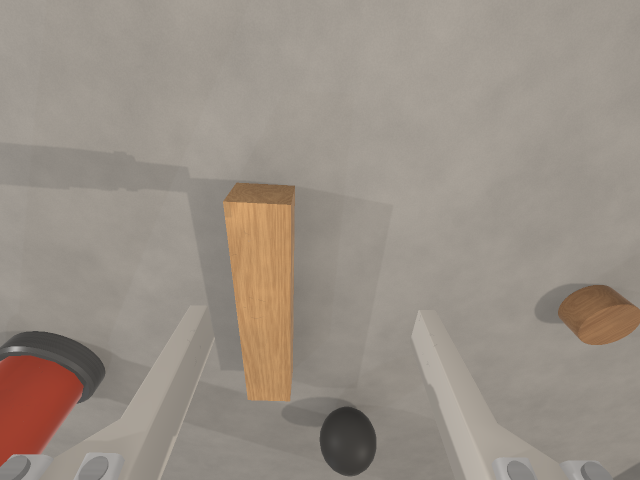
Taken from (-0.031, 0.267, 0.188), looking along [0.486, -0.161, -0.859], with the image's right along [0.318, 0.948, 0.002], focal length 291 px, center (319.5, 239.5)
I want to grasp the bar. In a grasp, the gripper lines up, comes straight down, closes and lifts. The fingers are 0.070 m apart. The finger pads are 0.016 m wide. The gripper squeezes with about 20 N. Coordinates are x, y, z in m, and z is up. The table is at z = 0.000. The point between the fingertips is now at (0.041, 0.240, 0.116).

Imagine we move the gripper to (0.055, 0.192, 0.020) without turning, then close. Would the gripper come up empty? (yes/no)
no

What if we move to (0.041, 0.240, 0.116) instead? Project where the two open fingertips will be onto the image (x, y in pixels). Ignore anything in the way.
(211, 323) and (414, 327)

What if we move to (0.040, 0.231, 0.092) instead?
(209, 283) and (376, 286)

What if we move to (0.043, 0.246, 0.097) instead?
(243, 287) and (417, 291)

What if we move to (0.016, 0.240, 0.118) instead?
(166, 270) and (402, 275)
